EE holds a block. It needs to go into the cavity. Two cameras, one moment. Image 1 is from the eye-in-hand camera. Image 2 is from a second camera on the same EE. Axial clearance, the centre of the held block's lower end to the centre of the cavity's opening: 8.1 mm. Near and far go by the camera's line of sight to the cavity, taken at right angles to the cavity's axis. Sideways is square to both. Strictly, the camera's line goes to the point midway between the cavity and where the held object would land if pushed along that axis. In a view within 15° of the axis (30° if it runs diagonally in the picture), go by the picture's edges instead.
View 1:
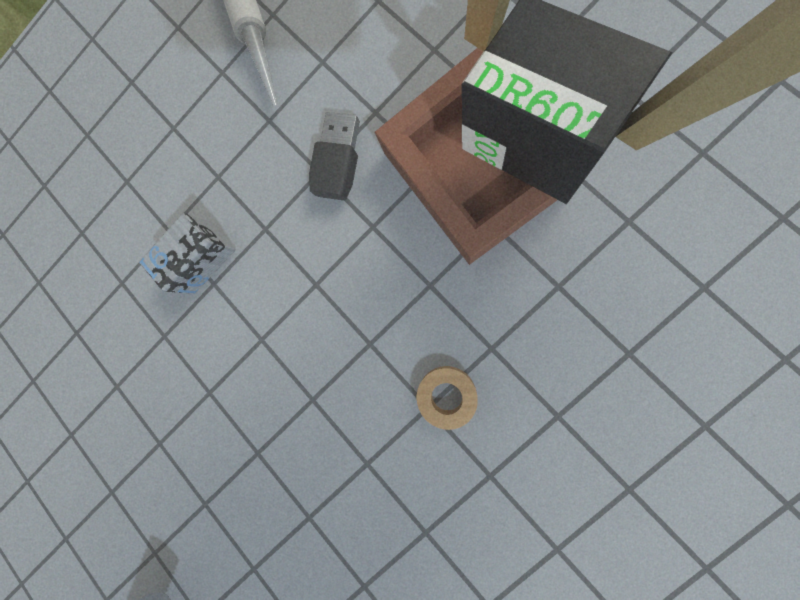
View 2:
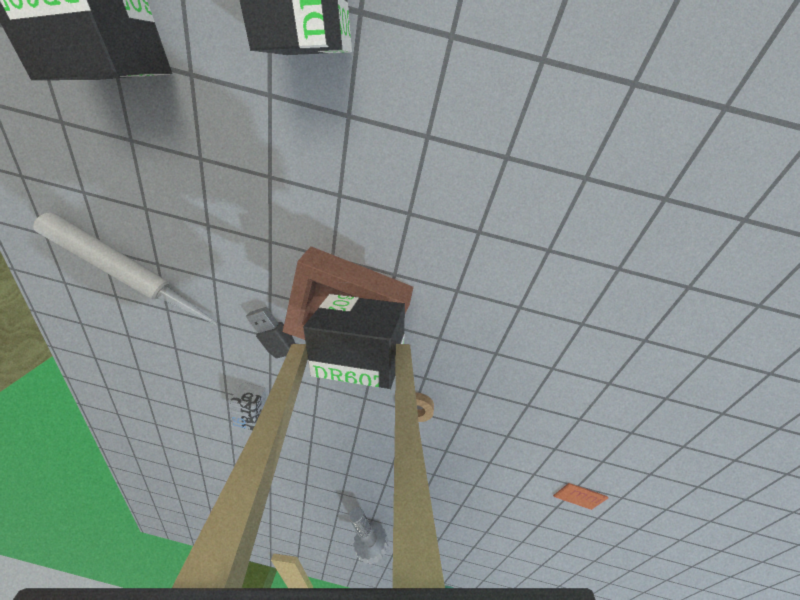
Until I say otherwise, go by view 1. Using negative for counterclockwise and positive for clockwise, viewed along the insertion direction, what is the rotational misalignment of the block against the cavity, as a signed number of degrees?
-20°
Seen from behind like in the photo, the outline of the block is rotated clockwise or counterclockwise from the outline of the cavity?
counterclockwise
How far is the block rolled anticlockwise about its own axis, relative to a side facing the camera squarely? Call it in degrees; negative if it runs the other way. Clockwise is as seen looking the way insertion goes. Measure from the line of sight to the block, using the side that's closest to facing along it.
-15
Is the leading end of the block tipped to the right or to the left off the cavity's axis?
Right
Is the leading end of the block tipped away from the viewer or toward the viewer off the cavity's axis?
Toward
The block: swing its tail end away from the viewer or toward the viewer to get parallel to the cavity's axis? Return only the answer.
Toward
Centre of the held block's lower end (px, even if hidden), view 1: [536, 141]
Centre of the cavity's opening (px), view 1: [477, 149]
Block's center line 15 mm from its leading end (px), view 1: [549, 104]
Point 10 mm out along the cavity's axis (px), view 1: [478, 132]
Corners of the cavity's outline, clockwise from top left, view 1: [407, 133], [477, 77], [551, 165], [476, 221]
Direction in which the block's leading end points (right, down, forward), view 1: [0.18, 0.13, 0.98]
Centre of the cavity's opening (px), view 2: [341, 319]
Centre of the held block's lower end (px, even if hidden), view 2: [367, 321]
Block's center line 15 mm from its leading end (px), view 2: [357, 341]
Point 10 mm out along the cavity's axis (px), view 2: [335, 332]
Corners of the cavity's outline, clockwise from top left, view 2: [311, 282], [387, 312], [369, 352], [300, 326]
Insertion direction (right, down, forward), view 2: [0.15, -0.54, 0.83]
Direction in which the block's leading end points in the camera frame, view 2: [0.21, -0.48, 0.85]
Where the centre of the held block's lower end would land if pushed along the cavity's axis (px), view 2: [371, 311]
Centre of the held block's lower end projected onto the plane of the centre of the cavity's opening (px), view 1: [530, 154]
